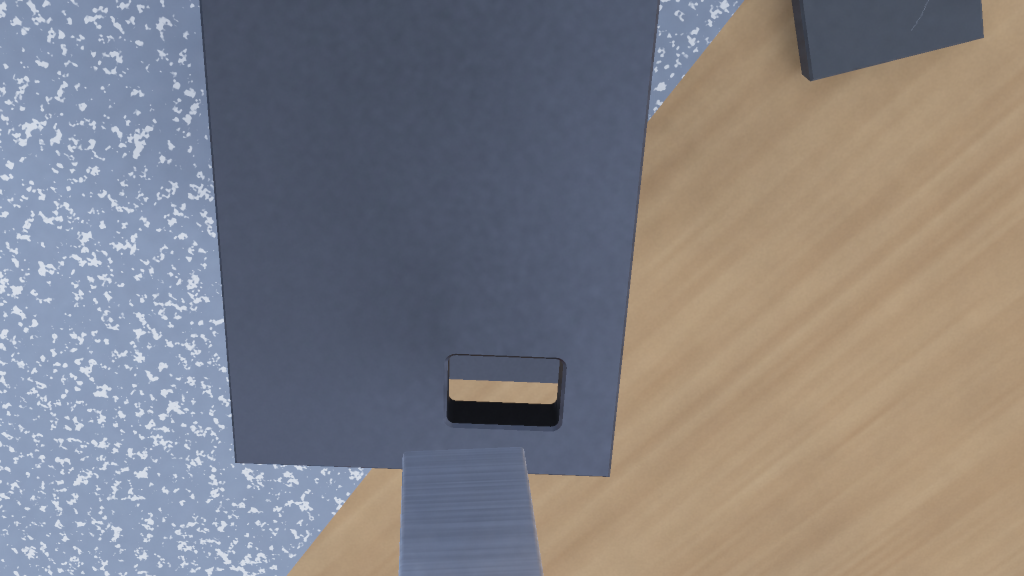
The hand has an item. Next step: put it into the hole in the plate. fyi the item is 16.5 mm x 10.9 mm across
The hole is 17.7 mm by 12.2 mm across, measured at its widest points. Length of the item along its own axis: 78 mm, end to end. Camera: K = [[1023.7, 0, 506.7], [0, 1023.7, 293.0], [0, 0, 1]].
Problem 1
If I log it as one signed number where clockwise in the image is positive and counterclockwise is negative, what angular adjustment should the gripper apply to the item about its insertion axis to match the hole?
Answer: 2.6°
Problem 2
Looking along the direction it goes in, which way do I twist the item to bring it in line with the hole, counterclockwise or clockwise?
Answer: Twist it 2.6° clockwise.
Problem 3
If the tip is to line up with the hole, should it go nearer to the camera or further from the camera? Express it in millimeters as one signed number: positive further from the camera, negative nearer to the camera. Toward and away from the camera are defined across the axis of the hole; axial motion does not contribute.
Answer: -2.3
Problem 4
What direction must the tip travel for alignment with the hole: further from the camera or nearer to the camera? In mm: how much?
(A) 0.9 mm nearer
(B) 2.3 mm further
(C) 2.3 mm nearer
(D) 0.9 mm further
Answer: C
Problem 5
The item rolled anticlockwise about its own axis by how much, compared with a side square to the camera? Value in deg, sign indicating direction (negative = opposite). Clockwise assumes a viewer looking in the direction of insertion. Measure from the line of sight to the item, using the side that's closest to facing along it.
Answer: -1.8
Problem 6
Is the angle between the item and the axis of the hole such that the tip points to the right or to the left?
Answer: Left
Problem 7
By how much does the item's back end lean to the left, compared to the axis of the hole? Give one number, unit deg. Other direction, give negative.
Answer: -4.0
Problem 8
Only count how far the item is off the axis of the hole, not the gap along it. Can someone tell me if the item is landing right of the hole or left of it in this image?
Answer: It's landing left of it.
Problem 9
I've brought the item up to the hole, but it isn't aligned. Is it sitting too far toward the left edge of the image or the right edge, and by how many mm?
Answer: The left edge, 5.4 mm
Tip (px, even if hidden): [464, 480]
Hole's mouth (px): [504, 393]
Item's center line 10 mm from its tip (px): [466, 525]
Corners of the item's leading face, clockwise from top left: [406, 452], [519, 447], [519, 507], [409, 511]
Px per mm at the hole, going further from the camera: 5.6
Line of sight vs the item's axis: 35.2°
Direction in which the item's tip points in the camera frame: [-0.07, -0.42, 0.90]
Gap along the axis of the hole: 20.1 mm
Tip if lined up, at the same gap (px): [504, 467]
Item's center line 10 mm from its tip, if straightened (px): [461, 525]
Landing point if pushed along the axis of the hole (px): [468, 405]
